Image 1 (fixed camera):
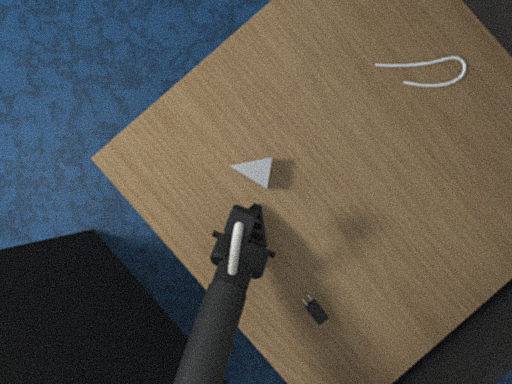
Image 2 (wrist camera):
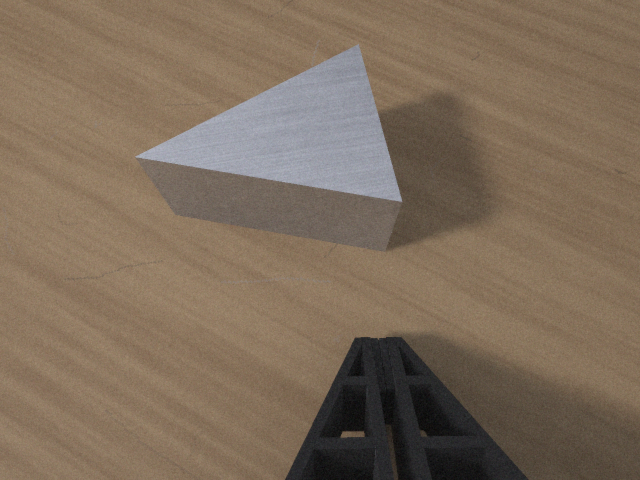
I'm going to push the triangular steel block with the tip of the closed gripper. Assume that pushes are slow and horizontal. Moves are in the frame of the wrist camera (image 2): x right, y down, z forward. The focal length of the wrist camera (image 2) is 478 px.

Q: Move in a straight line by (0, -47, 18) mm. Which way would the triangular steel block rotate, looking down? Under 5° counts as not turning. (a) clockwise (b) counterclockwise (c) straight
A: b

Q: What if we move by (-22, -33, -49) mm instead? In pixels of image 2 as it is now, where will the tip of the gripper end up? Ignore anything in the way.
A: (302, 255)

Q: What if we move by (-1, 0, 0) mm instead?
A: (372, 354)
